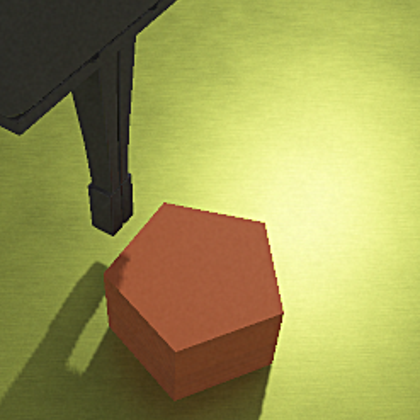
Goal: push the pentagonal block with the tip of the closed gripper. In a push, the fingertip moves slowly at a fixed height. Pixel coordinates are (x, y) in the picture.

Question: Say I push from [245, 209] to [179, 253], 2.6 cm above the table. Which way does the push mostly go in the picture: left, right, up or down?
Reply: left

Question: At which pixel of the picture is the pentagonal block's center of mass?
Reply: [196, 296]

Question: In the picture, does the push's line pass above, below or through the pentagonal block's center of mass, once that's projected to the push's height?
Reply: Above it

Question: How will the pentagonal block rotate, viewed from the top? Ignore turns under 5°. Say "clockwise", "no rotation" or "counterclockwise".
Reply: counterclockwise
